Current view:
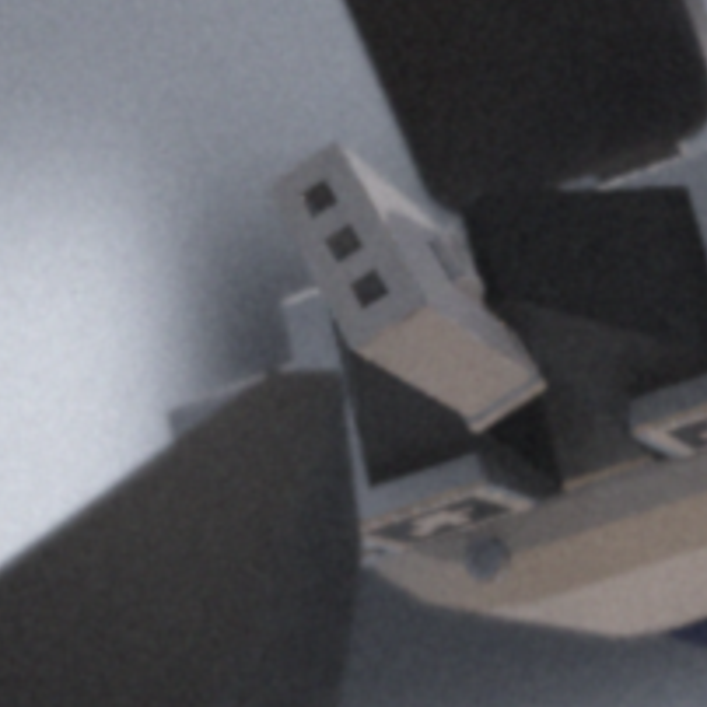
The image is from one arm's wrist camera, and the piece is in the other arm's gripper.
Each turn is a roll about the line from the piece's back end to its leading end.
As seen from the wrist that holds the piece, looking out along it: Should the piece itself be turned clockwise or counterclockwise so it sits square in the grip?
Counterclockwise
